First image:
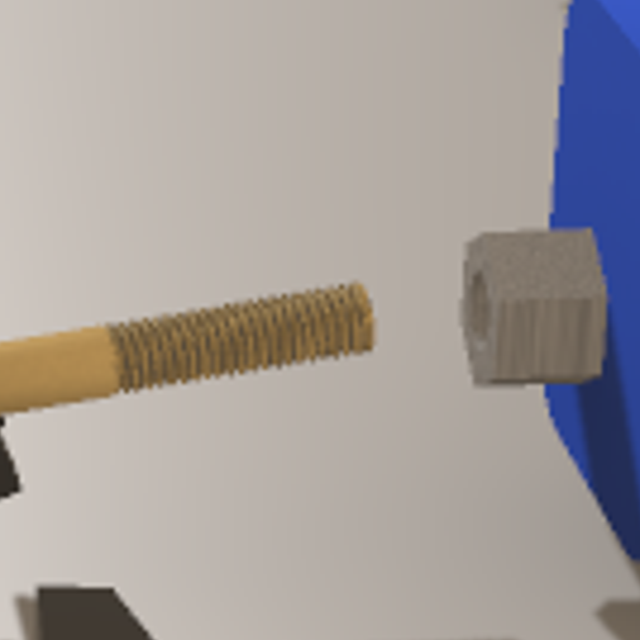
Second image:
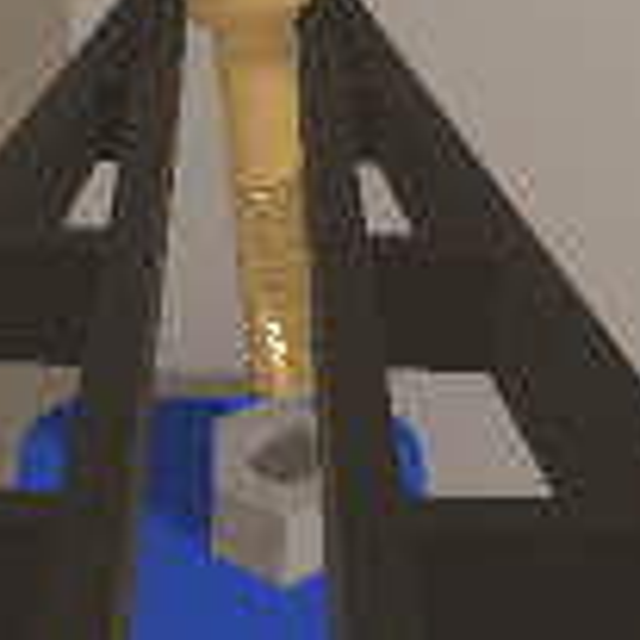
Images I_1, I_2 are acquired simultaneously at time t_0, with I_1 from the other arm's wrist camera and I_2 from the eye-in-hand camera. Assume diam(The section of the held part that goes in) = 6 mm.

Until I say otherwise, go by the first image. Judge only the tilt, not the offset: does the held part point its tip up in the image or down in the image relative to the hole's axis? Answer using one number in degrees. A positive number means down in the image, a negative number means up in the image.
-7
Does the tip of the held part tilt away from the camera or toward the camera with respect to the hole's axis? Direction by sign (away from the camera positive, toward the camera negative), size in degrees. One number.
3
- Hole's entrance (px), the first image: (479, 310)
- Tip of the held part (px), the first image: (364, 316)
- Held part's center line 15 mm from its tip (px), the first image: (184, 347)
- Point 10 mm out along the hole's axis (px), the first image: (357, 315)
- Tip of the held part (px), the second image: (286, 373)
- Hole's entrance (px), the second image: (284, 453)
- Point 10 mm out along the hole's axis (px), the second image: (287, 369)
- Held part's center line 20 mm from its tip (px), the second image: (265, 175)
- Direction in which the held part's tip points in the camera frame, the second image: [0.08, 0.88, 0.47]
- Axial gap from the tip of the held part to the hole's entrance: 9.4 mm
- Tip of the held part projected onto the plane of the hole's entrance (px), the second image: (283, 451)
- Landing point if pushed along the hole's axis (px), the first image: (479, 312)
